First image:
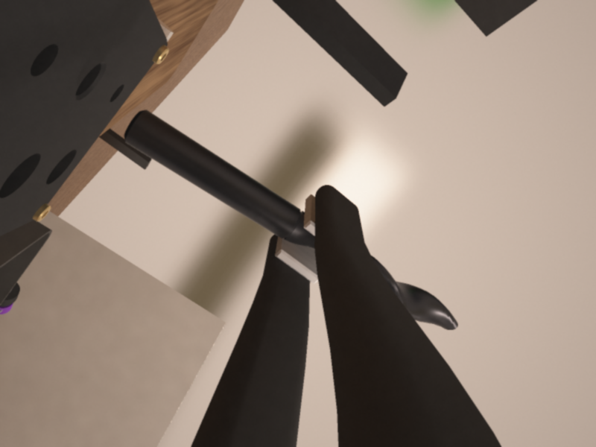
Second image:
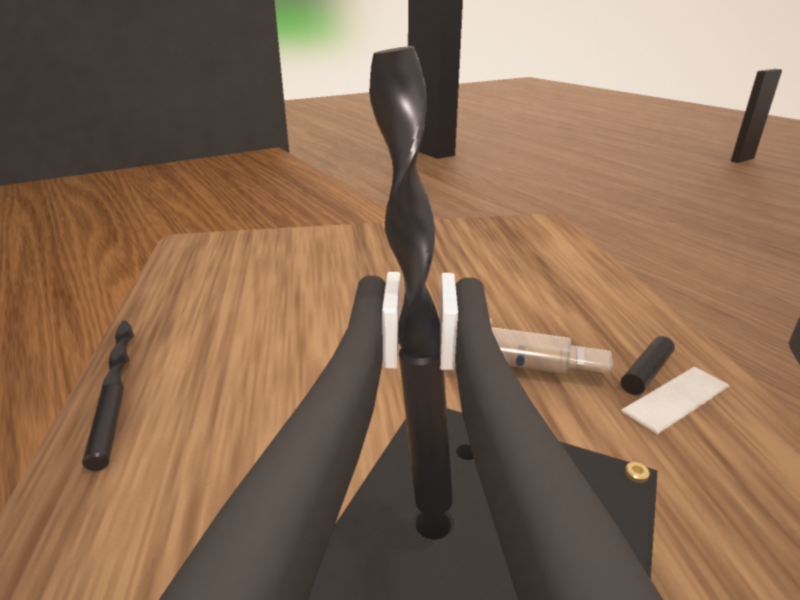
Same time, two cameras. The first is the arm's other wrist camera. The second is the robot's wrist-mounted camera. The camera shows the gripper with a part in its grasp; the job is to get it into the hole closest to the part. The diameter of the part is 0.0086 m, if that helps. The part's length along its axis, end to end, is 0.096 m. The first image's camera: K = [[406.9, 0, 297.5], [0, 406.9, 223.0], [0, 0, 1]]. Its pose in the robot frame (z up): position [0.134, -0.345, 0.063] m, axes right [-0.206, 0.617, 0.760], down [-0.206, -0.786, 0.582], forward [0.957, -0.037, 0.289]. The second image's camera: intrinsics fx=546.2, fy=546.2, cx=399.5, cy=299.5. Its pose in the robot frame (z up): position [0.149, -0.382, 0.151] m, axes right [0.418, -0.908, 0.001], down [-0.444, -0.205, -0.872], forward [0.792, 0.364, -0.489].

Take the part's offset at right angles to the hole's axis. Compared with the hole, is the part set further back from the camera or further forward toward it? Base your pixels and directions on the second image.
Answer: Further forward
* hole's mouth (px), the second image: (433, 522)
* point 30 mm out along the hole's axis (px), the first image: (202, 165)
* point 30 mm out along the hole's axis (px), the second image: (437, 431)
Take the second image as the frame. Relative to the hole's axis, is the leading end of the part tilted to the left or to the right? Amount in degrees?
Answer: 5° right
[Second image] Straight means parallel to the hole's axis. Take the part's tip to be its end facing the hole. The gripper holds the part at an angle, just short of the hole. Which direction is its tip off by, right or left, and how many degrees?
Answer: Right, 5 degrees
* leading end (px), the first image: (132, 124)
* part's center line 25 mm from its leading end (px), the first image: (230, 185)
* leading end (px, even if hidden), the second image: (434, 502)
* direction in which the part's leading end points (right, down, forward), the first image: [-0.82, -0.52, -0.25]
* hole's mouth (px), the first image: (91, 81)
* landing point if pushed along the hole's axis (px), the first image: (80, 84)
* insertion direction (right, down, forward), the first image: [-0.76, -0.58, -0.29]
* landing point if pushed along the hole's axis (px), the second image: (432, 539)
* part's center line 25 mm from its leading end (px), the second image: (426, 420)
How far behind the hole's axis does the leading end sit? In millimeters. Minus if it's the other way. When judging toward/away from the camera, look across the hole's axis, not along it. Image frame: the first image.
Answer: -4.4
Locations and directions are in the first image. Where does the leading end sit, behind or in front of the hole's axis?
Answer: in front
